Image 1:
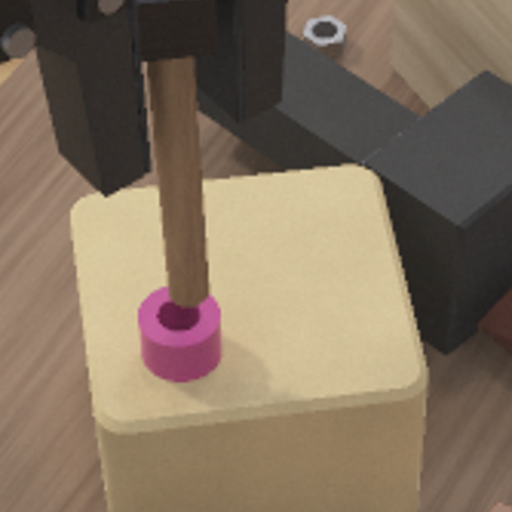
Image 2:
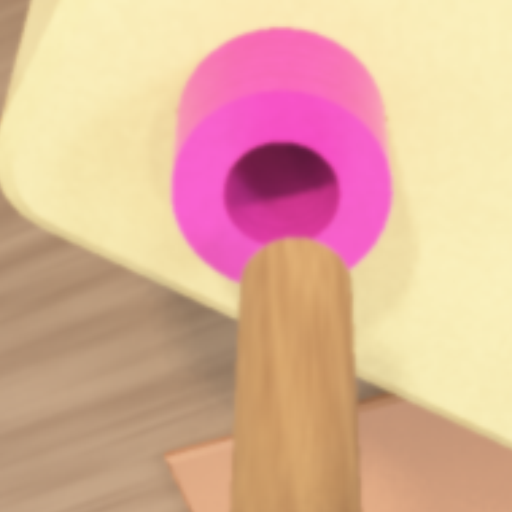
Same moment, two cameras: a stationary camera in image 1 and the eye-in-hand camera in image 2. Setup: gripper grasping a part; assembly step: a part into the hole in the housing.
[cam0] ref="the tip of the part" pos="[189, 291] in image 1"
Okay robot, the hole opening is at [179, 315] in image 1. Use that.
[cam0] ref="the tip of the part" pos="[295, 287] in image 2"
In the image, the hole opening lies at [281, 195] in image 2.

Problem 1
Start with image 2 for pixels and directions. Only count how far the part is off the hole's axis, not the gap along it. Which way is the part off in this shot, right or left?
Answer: It's off to the right.
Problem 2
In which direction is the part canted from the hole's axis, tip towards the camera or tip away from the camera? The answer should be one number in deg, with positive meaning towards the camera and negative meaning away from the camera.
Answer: 0.3
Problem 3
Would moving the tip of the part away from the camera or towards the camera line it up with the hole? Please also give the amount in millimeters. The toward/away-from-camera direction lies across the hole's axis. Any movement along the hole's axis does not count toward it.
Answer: Towards, 3 mm
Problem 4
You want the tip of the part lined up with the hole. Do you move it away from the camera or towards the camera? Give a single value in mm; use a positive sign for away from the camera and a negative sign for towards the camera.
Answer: -3
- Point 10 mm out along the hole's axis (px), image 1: [175, 276]
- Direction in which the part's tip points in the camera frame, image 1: [0.00, 0.54, 0.84]
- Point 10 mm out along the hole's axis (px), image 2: [282, 273]
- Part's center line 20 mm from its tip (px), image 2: [295, 478]
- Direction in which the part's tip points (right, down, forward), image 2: [0.00, -0.69, 0.73]
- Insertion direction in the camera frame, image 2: [-0.01, -0.68, 0.73]
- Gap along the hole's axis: 8 mm
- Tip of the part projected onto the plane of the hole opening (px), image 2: [294, 228]
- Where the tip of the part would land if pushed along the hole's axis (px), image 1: [191, 320]
